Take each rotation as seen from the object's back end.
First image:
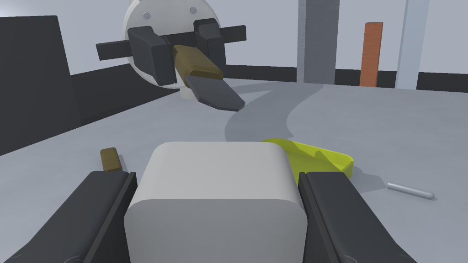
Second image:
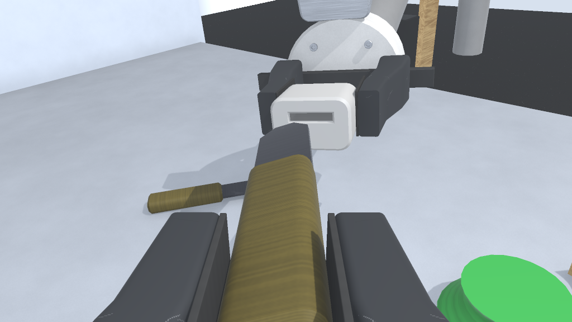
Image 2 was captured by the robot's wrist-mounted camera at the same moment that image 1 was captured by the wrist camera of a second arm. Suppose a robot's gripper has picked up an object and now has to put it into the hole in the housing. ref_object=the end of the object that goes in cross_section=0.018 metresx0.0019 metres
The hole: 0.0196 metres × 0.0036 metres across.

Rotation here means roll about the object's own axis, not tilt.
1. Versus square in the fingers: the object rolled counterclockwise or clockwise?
Counterclockwise
